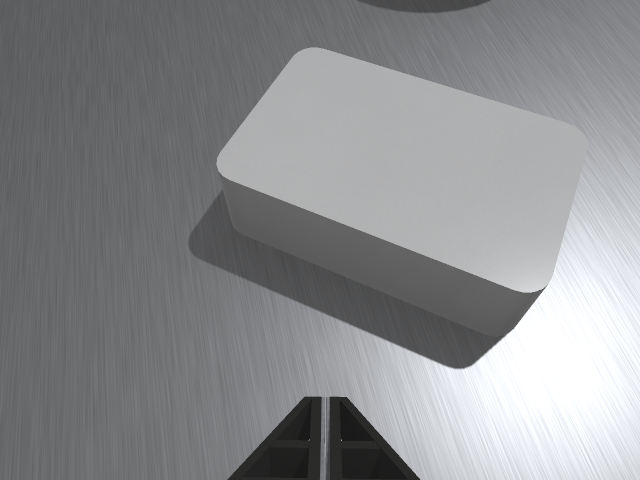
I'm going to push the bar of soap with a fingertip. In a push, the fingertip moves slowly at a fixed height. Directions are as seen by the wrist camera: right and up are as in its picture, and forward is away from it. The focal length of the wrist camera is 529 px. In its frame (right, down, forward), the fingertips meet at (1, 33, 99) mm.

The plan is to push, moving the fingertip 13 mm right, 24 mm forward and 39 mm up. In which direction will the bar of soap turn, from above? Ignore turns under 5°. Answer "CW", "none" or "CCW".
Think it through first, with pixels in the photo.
The push goes from (325, 414) to (382, 213).
In the photo, it goes mostly up.
The center of mass is at (398, 180). Projected to the push's height, it's at (399, 171).
The push's line passes through the center of mass.
Pushing up, through the center of mass, slides it with almost no turn.
Answer: none

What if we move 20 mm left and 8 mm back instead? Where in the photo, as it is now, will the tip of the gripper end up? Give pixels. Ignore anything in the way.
(210, 431)

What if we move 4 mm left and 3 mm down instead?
(304, 428)
